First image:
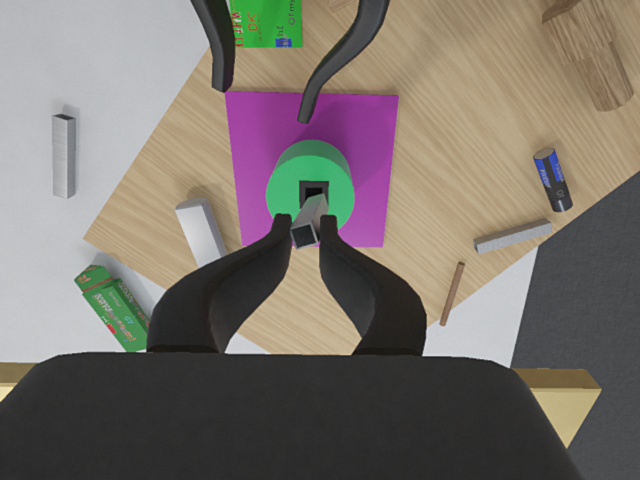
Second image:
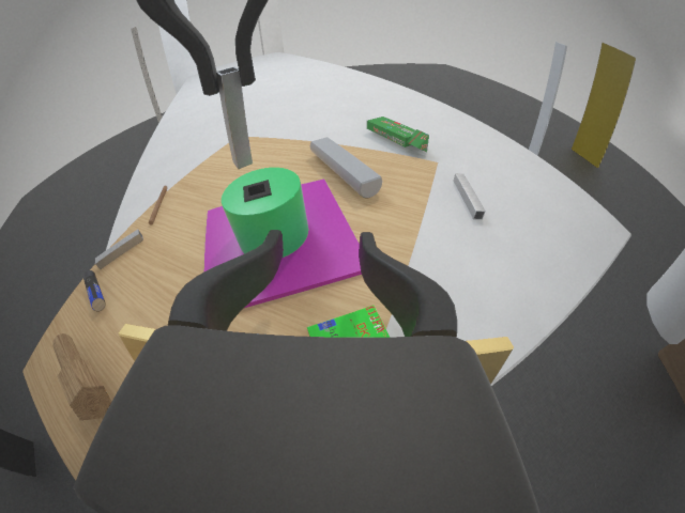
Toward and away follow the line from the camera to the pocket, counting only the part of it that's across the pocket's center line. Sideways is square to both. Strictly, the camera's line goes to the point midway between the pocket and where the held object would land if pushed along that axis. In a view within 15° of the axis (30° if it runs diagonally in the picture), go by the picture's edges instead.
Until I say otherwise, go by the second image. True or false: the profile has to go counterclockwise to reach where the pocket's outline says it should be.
False.

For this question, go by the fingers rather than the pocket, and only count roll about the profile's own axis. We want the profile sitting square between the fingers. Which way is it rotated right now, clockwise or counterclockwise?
Right now it's rotated counterclockwise, by 19°.

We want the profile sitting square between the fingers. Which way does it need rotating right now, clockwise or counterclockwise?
It needs rotating clockwise, by 19°.

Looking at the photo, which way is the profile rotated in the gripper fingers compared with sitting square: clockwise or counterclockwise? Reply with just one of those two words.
counterclockwise

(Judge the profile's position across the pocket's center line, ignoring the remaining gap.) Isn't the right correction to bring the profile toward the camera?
No

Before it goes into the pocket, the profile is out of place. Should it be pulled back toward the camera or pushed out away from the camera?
Pushed out

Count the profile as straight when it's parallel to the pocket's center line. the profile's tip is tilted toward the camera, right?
no

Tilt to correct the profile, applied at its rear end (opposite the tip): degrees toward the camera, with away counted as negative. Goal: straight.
-9°

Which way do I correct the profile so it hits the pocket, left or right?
right

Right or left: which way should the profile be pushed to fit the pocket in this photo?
It should be pushed to the right.

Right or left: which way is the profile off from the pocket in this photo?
It's off to the left.

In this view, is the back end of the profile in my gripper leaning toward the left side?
No
